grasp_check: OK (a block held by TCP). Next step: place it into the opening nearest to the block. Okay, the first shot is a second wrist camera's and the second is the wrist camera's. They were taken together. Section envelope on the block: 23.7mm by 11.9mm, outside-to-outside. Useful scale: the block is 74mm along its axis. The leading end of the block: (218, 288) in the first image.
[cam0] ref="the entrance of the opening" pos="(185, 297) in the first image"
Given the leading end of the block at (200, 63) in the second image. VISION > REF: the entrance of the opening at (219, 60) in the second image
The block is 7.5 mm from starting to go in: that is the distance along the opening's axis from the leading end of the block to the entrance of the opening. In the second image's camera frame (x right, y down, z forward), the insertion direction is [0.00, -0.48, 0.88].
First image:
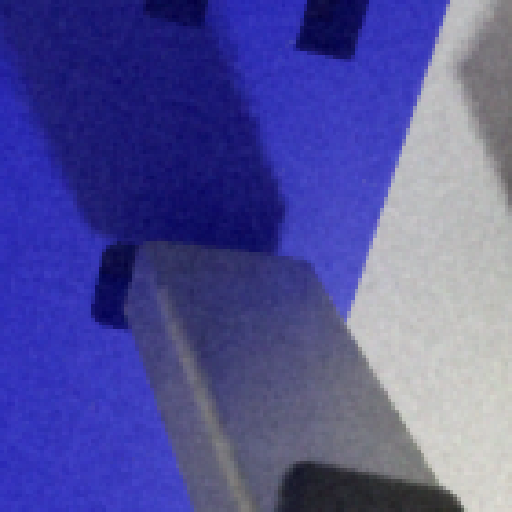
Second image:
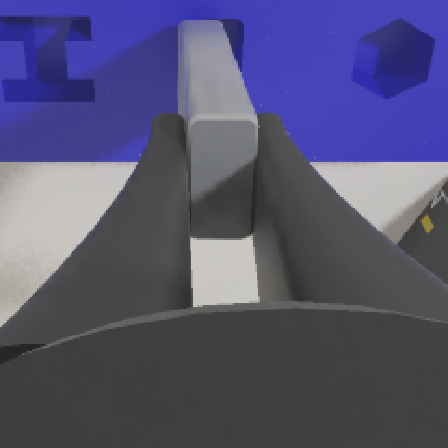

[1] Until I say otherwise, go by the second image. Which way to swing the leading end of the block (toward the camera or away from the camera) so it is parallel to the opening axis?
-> toward
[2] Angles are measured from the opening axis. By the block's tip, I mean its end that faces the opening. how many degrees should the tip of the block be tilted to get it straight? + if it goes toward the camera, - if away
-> +8.3°
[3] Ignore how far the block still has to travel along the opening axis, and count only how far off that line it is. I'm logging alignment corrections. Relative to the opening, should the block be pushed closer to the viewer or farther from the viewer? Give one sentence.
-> It should be pushed farther from the viewer.
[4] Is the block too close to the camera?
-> Yes.
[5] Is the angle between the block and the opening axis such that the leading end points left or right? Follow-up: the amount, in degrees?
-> left, 1.6°
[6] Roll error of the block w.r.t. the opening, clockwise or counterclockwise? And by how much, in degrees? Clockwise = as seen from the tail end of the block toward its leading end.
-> 0.0°
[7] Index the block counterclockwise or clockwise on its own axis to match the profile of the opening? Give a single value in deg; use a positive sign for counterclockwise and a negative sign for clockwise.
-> 0.0
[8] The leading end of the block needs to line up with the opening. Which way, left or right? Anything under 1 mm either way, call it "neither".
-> right
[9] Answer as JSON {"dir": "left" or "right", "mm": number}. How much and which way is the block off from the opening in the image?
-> {"dir": "left", "mm": 5.4}
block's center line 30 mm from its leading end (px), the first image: (277, 416)
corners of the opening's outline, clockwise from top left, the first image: (105, 239), (284, 271), (261, 353), (88, 323)
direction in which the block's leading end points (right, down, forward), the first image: [-0.24, -0.60, 0.76]
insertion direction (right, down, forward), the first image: [-0.10, -0.58, 0.81]
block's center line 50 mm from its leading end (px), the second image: (212, 130)
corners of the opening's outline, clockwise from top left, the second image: (197, 19), (244, 19), (239, 98), (195, 98)
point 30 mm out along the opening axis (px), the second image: (227, 110)
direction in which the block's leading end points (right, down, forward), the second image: [-0.01, -0.34, 0.94]
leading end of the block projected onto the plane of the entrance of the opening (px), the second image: (198, 51)
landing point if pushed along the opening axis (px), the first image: (213, 262)
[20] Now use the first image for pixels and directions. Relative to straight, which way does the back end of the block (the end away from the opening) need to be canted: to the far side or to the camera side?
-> Camera side
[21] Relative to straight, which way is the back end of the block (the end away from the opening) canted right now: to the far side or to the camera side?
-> Far side
